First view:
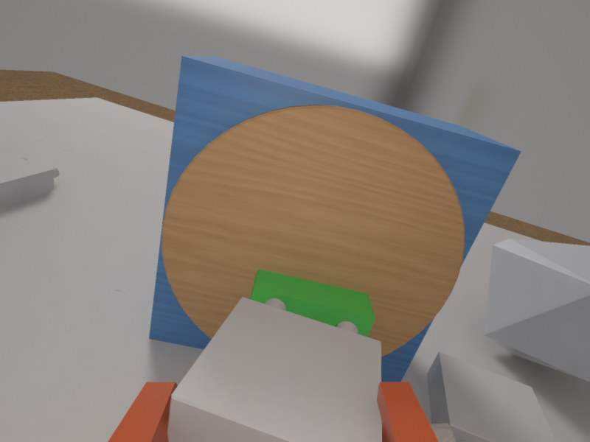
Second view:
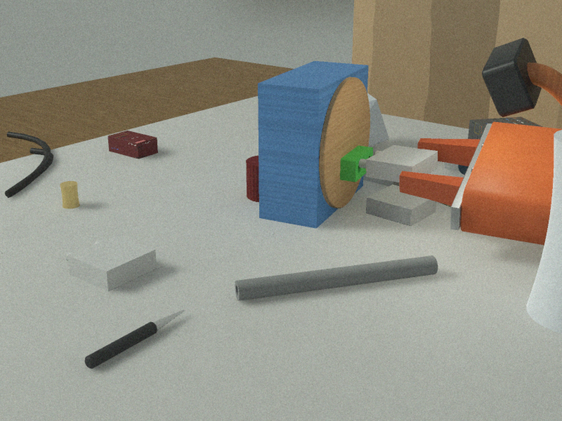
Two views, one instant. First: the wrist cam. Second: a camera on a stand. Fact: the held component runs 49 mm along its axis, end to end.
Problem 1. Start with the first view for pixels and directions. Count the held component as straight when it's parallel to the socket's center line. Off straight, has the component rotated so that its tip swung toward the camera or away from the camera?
Away from the camera

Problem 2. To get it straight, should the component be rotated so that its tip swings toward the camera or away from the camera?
Toward the camera

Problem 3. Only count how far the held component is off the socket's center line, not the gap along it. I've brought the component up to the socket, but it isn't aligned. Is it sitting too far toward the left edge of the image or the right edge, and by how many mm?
The right edge, 1 mm

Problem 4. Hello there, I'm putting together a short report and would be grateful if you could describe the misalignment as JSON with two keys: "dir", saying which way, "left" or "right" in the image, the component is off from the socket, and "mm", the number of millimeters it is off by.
{"dir": "right", "mm": 1}

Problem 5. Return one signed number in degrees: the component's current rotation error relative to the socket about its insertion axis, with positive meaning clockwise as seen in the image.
-2.3

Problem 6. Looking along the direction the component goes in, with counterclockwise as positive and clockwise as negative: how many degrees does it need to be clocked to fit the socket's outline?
-2.3°

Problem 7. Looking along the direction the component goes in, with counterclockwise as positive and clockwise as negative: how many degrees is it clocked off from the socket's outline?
2.3°

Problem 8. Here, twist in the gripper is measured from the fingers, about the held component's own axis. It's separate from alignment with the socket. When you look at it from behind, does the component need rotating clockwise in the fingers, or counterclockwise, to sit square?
counterclockwise

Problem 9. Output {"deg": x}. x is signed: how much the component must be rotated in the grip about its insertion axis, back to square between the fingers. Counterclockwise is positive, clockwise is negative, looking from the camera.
{"deg": 13.2}

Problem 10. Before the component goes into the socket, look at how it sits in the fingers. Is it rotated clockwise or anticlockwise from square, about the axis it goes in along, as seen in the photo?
It's rotated clockwise from square.

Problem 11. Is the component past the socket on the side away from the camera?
No

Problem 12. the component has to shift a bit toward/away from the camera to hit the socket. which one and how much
away, 5 mm

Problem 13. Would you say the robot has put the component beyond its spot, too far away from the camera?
No

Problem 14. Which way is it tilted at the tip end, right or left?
right
